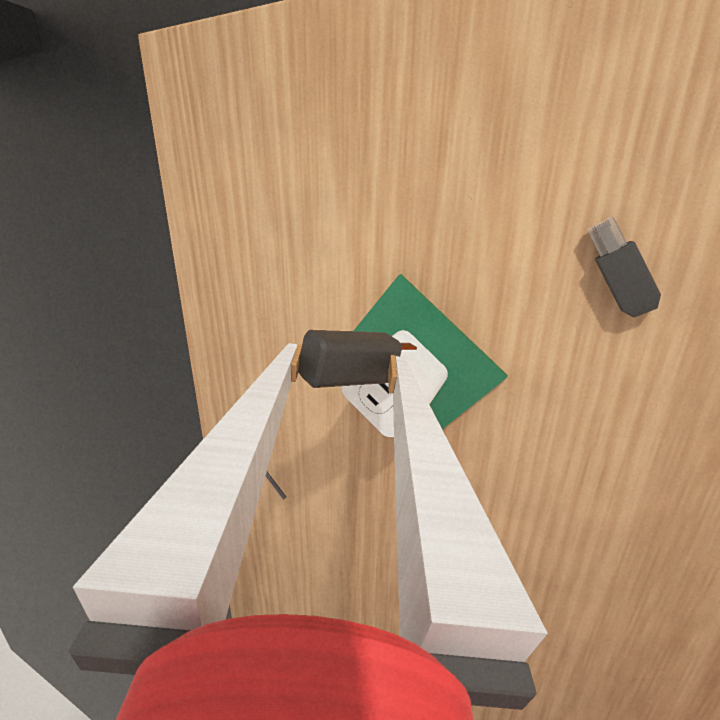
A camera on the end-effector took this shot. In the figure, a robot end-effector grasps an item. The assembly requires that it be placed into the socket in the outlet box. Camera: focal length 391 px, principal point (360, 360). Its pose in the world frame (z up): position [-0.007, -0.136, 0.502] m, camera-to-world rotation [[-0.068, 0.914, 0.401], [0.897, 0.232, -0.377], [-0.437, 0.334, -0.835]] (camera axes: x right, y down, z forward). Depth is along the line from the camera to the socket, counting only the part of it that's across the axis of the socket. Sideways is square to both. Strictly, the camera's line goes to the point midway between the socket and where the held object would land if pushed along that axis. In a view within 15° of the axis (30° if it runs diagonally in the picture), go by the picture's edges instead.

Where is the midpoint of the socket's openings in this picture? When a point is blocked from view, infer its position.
(378, 393)
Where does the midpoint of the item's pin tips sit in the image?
(410, 357)
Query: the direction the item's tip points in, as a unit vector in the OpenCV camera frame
[0.79, -0.01, 0.61]
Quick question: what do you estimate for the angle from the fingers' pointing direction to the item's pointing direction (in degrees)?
57
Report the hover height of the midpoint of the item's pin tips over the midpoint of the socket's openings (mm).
6.5
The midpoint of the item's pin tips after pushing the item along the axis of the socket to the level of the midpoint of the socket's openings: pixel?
(414, 353)
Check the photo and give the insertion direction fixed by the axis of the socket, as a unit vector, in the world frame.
[0.00, 0.00, -1.00]
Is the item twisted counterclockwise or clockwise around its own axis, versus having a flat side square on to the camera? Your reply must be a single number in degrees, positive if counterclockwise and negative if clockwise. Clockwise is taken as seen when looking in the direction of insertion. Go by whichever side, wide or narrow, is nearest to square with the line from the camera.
-24
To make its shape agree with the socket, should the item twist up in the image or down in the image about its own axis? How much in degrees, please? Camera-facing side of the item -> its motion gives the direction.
29° down
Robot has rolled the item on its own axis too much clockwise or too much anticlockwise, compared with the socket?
anticlockwise
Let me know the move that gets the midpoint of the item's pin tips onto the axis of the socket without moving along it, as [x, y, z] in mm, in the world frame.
[30.2, -18.0, 0.0]
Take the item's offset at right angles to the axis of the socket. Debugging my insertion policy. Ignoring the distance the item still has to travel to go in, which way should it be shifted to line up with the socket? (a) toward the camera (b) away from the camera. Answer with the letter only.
b
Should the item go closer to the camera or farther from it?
Farther
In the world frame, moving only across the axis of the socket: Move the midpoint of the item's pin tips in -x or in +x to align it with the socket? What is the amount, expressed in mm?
30.2 mm +x
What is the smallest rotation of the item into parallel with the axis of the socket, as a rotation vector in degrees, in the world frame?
[-29, 11, 0]
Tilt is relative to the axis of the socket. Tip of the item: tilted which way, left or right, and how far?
30° to the right
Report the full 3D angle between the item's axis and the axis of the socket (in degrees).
31
